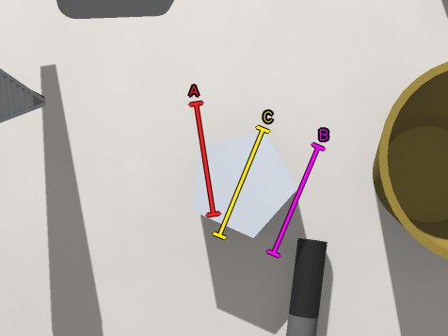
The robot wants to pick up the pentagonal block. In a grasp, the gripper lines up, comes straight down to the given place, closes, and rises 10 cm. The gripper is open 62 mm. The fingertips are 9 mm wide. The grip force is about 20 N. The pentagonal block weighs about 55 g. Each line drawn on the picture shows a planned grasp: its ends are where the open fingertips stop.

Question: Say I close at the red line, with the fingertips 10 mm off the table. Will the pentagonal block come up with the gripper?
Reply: No.
